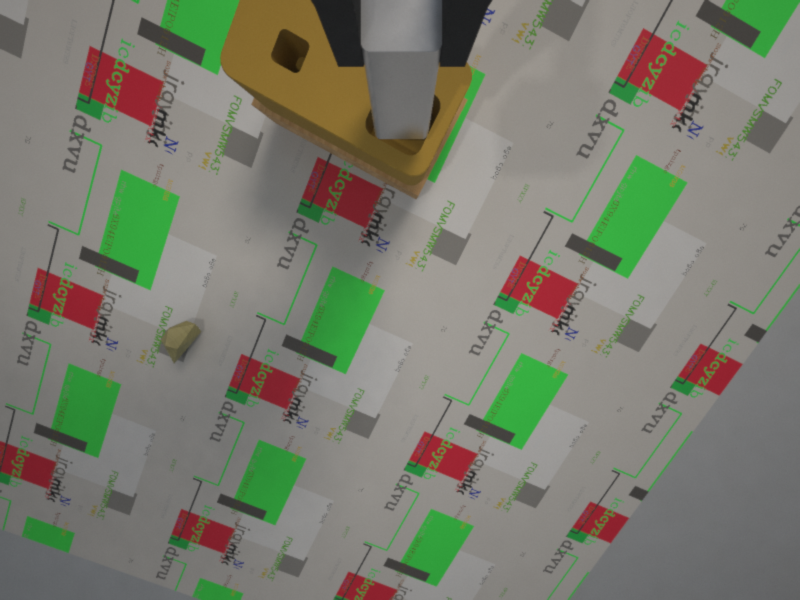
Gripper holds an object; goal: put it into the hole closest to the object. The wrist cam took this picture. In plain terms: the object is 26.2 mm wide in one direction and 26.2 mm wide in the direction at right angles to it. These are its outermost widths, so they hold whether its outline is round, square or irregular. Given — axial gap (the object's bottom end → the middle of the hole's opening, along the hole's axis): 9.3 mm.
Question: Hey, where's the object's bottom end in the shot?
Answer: [401, 112]
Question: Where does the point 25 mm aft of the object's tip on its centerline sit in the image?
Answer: [401, 80]
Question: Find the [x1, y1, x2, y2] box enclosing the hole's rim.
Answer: [361, 68, 444, 159]
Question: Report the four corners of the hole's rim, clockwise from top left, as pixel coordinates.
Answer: [389, 68], [444, 100], [415, 159], [361, 129]
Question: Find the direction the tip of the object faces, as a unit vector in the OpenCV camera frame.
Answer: [0.00, 0.00, 1.00]
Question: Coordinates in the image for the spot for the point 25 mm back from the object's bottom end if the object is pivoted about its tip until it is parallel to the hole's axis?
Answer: [401, 95]
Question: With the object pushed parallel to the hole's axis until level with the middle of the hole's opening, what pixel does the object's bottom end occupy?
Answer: [401, 117]
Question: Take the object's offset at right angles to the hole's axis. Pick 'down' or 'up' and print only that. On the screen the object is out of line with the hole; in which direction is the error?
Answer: down
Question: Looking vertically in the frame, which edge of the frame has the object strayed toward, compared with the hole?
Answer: The bottom edge
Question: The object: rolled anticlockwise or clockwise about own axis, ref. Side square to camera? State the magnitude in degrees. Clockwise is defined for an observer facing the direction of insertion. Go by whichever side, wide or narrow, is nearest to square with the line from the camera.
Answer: 0 degrees
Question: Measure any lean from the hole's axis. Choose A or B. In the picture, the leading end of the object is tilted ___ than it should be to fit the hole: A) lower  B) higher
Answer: A
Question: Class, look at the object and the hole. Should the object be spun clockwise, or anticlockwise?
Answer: clockwise
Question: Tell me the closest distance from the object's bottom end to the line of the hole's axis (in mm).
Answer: 1.4
